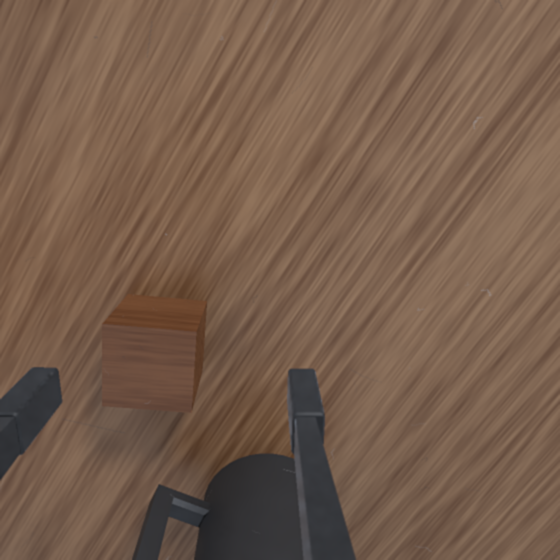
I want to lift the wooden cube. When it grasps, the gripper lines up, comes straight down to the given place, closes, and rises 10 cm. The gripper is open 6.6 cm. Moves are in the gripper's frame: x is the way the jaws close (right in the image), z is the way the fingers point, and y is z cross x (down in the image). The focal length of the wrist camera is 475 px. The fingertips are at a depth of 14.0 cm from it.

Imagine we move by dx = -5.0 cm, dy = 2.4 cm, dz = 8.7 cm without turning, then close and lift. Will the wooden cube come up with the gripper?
No.

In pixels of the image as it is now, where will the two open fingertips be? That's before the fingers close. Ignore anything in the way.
(36, 338) and (175, 339)

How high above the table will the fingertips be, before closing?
0.8 cm

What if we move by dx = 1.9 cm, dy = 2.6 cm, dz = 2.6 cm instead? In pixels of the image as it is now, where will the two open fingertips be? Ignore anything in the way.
(151, 413) and (332, 413)

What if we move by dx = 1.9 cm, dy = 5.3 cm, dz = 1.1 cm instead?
(147, 507) and (336, 506)

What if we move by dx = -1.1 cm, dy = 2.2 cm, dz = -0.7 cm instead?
(22, 466) and (250, 465)

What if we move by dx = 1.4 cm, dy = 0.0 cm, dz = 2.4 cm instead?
(130, 350) and (323, 351)
